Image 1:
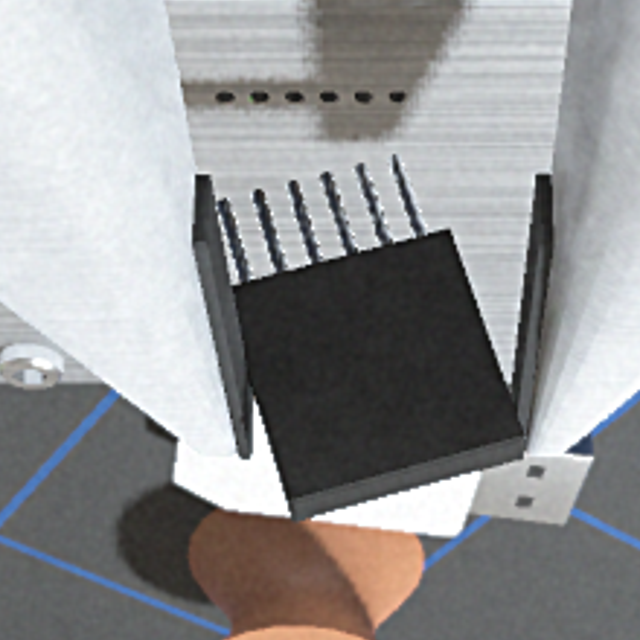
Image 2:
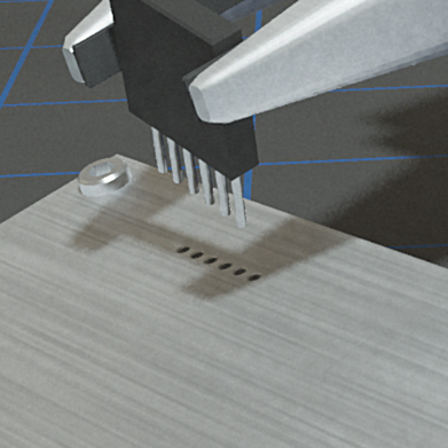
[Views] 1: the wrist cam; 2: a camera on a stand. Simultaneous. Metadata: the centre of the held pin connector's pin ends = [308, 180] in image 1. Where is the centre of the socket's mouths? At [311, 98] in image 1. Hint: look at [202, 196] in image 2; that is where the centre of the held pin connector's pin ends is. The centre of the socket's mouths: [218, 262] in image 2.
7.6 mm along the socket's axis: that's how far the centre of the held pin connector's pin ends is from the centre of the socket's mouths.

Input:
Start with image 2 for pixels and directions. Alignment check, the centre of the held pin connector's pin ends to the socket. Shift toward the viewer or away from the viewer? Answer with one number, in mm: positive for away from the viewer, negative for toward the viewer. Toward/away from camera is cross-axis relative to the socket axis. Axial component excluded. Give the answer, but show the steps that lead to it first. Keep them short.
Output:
Image 2: tip at [202, 196], socket at [218, 262]
Image 1: tip at [308, 180], socket at [311, 98]
Let g be the gap along the axis, d the offset away from image 2's camera, and s the offset to the right in image 2
s ≈ 0.7 mm
In image 2 it looks 6.9 mm out along the axis: 0.89 g + 0.46 d = 6.9
In image 1 it looks 0.0 mm across the axis (right is positive): -0.91 d + 0.41 s = 0.0
Solving: g = 7.6 mm, d = 0.3 mm
=> -0.3

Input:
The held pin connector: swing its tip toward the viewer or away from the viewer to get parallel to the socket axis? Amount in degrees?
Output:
15 degrees toward

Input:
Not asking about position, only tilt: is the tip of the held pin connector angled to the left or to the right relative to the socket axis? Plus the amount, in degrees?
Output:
8 degrees left

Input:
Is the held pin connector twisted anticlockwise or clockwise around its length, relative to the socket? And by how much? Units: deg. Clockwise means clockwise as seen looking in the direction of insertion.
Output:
0 degrees
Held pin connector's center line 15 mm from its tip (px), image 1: [368, 359]
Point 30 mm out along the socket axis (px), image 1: [302, 472]
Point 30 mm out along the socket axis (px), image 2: [126, 4]
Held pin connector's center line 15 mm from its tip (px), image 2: [184, 80]
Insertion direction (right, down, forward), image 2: [0.25, 0.83, 0.51]
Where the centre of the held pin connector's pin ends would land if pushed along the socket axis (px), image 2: [224, 258]
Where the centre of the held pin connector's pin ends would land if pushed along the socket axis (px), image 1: [310, 91]

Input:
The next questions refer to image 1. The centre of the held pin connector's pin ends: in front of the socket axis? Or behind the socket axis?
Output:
In front
